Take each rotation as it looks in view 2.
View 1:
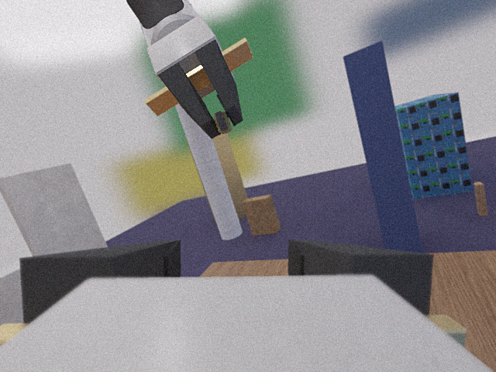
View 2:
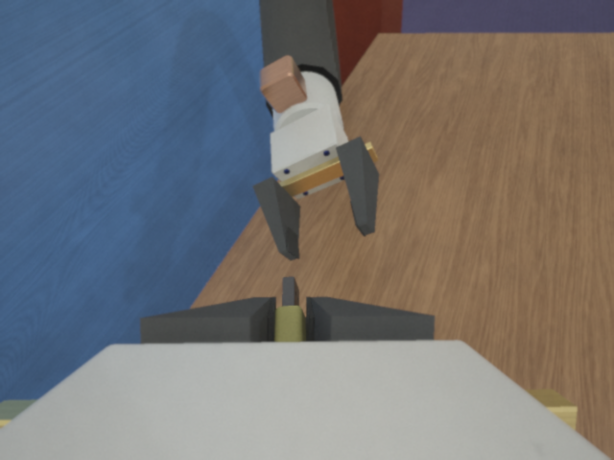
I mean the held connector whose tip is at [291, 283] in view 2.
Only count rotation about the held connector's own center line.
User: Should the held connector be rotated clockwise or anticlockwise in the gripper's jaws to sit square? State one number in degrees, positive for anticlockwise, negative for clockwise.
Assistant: -10.7
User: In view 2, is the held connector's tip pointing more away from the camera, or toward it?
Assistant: Away
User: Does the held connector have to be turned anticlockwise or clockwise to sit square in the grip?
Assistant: Clockwise
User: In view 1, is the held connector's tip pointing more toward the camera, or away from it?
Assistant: Toward
